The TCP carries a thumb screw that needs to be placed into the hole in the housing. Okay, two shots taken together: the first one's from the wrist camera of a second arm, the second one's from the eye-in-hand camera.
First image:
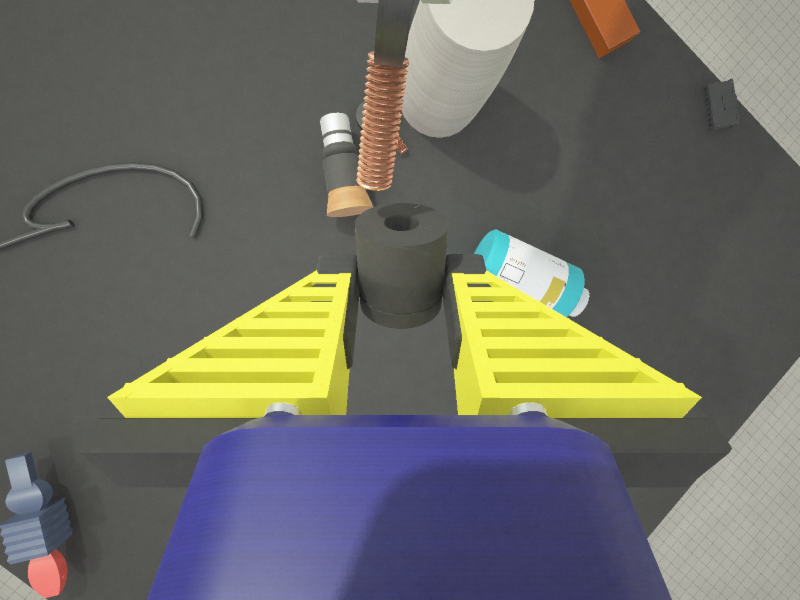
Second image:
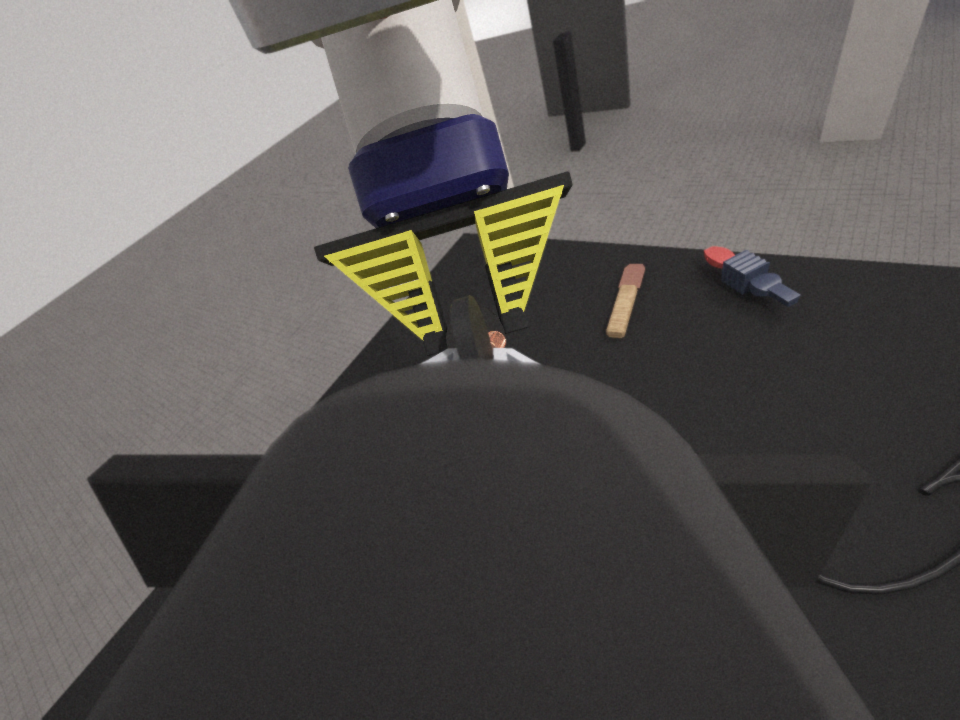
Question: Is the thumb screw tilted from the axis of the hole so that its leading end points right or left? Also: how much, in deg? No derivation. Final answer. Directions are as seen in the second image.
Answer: 9° right
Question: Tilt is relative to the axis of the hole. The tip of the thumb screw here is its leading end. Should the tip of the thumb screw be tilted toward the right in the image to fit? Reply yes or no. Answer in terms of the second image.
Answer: no
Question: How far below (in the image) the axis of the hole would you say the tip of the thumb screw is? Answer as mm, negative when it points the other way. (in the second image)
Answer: 0
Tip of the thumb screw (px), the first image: (373, 183)
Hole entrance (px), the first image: (401, 222)
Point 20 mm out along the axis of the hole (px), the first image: (402, 132)
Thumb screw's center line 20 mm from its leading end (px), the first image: (385, 84)
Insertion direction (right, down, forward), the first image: [0.00, 0.79, 0.61]
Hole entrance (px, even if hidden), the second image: (475, 338)
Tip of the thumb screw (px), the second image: (494, 341)
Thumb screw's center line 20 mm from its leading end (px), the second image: (487, 351)
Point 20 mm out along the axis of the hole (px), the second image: (475, 345)
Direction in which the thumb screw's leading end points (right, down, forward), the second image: [0.14, -0.18, 0.97]
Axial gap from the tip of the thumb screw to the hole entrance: 9 mm
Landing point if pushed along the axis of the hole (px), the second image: (493, 338)
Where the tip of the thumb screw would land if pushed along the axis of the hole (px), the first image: (375, 218)
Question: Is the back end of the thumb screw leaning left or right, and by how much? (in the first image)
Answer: Right, 8°
